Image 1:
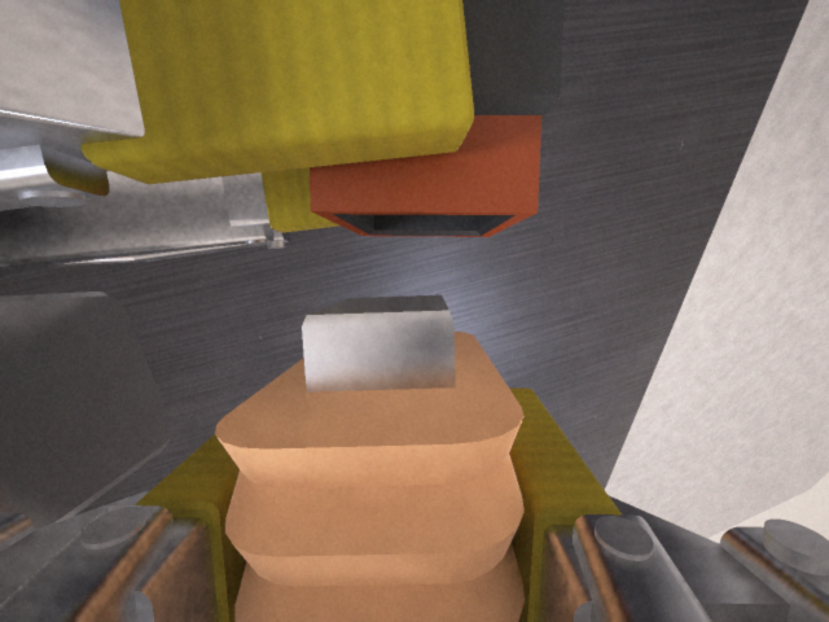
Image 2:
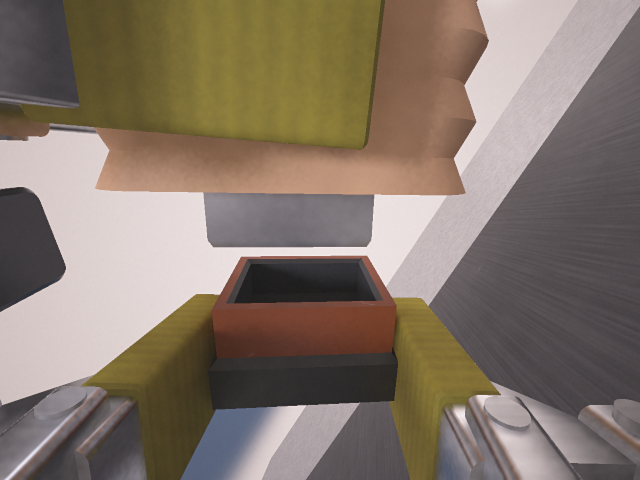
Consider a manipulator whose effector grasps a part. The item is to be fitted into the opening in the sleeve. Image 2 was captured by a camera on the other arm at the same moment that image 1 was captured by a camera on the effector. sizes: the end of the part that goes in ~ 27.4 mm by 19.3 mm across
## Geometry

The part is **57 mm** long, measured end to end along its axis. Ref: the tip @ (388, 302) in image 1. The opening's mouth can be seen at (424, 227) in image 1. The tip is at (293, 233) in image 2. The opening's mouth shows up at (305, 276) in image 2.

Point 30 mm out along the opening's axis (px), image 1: (423, 402)

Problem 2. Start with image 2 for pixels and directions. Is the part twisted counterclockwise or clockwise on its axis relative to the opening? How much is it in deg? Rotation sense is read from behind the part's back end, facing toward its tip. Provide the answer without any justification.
0°
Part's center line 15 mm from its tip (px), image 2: (292, 156)

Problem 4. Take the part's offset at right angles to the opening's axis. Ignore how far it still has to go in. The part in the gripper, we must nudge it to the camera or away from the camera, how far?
Away from the camera, 5.8 mm.

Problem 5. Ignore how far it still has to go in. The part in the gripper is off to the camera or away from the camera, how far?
To the camera, 5.8 mm.
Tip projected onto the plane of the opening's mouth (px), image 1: (388, 225)
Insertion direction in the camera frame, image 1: [0.01, -0.99, -0.11]

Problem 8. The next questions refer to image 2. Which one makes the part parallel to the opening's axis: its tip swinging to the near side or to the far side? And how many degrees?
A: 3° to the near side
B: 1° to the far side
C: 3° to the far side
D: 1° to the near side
C

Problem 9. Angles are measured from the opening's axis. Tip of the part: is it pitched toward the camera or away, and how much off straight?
Toward, 3°
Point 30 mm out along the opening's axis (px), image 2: (305, 142)
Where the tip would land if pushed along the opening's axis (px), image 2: (293, 288)
